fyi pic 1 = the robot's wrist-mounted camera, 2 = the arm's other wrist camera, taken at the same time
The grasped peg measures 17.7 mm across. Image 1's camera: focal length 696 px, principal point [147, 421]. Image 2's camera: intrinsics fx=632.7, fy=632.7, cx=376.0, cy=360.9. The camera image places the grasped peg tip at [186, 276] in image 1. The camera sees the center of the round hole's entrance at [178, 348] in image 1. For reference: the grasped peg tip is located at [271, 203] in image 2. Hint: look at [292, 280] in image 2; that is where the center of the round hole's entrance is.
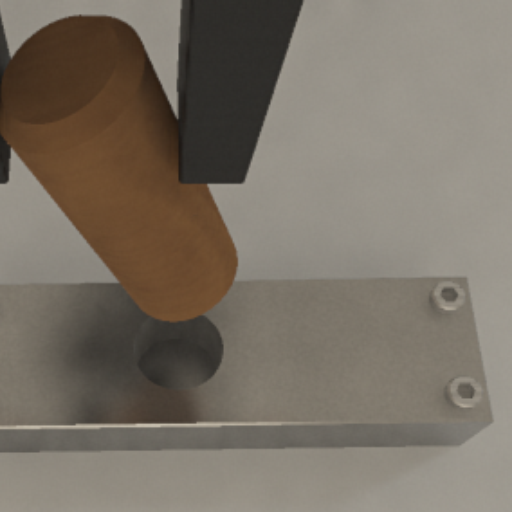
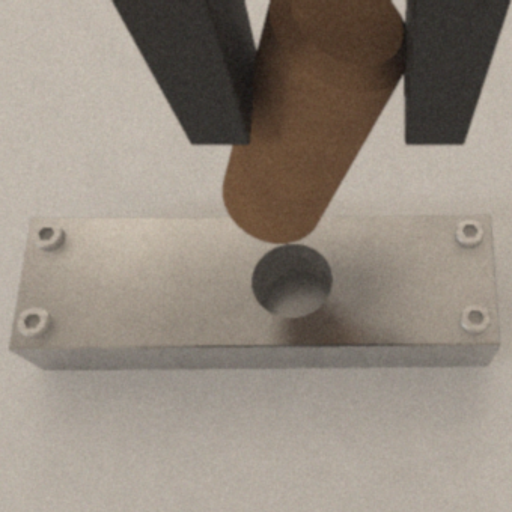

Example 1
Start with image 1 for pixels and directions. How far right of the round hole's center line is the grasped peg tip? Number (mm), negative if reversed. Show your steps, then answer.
Bottom at [186, 276], round hole at [178, 348]
Gap along the axis ≈ 29.4 mm
Pushed straight in, it lands at [179, 353]
Its miss has a component of 1.8 px right
Scale that way ≈ 5.04 px/mm
Offset = 1.8 / 5.04 = 0.4 mm
Answer: +0.4
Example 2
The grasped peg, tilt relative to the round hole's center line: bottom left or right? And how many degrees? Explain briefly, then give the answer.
Bottom at [186, 276]
30 mm back along its center line: [110, 153]
If it were straight, that would be at [197, 142]
The difference has a component of 86.5 px left
At about 8.41 px/mm, that's 86.5 / 8.41 = 10.3 mm
Its top leans asin(10.3 / 30) = 20° that way, so its bottom points right
Answer: right, 20 degrees
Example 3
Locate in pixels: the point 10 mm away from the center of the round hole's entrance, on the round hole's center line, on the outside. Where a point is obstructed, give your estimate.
[180, 325]
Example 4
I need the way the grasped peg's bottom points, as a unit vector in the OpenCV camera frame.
[0.35, 0.31, 0.88]
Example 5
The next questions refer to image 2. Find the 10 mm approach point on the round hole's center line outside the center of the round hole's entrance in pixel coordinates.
[286, 259]
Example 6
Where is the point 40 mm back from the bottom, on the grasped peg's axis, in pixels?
[339, 36]
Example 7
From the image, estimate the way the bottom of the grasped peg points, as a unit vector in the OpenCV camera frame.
[-0.35, 0.28, 0.89]
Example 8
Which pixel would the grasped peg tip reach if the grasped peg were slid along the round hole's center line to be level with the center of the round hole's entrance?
[291, 275]
